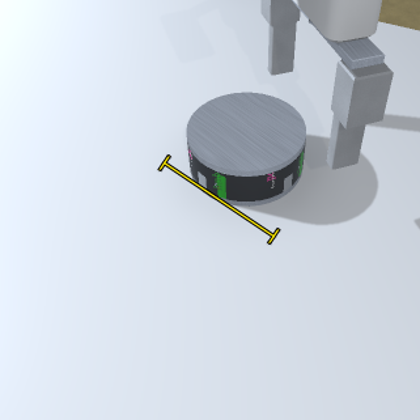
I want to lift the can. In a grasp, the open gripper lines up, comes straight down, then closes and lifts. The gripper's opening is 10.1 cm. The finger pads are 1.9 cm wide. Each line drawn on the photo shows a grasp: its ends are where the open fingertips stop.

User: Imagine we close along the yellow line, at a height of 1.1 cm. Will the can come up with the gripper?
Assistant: No.
